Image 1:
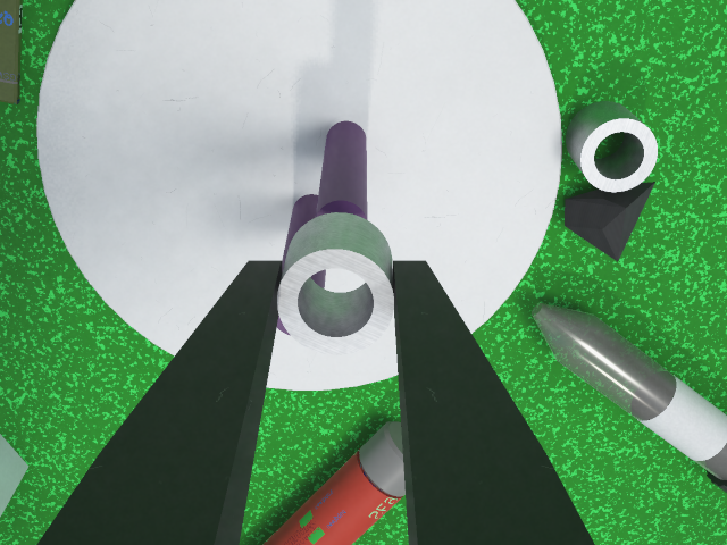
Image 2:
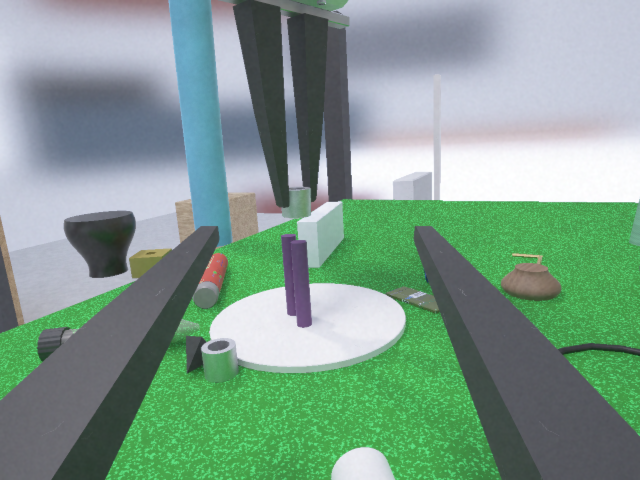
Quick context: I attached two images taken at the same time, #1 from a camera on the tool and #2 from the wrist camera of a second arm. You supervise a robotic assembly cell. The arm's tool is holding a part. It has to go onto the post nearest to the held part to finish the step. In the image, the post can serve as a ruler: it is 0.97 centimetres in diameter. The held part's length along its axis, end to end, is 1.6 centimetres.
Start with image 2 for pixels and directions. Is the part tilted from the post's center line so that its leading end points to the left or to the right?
left
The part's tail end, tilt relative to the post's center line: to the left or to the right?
right
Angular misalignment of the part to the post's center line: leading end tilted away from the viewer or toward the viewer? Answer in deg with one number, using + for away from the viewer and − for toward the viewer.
1.0
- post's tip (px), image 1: (341, 225)
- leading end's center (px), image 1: (339, 261)
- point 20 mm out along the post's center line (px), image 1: (338, 271)
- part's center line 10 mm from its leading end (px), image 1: (337, 286)
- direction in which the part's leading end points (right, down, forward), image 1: [0.01, -0.39, 0.92]
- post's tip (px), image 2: (298, 241)
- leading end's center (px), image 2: (296, 215)
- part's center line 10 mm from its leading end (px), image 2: (296, 198)
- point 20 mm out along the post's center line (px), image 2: (296, 209)
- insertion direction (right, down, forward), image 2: [0.05, 0.98, 0.22]
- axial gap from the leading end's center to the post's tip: 16.1 mm
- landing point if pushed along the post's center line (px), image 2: (298, 241)
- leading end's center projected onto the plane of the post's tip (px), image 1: (341, 225)
